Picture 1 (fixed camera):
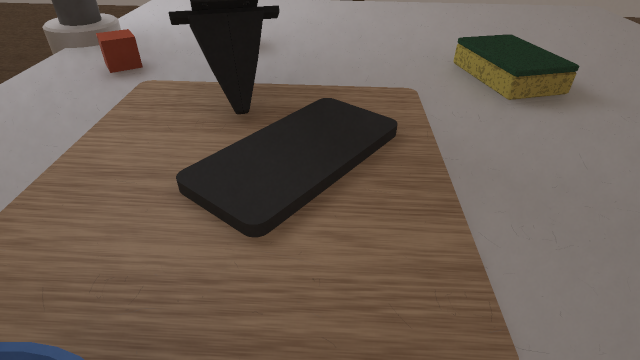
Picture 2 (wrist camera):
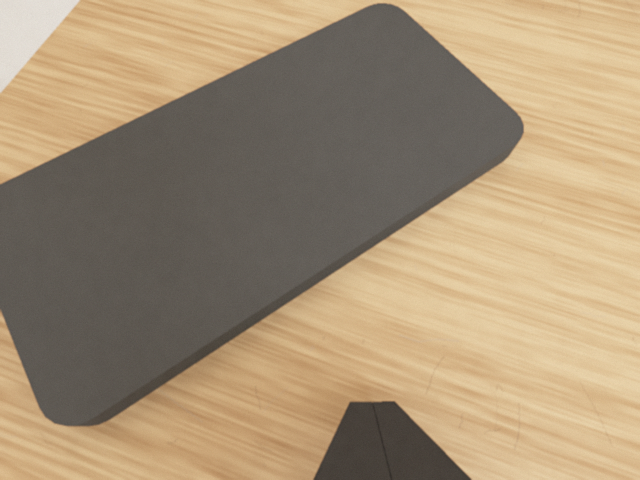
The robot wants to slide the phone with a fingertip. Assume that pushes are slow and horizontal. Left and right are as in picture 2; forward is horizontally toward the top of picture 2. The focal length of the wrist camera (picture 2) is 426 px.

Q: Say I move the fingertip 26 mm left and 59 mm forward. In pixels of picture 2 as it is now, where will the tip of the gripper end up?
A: [279, 215]

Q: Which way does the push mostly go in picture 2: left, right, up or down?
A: up

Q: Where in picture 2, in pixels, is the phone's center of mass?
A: [263, 174]

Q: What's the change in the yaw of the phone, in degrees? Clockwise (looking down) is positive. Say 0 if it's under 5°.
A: 0
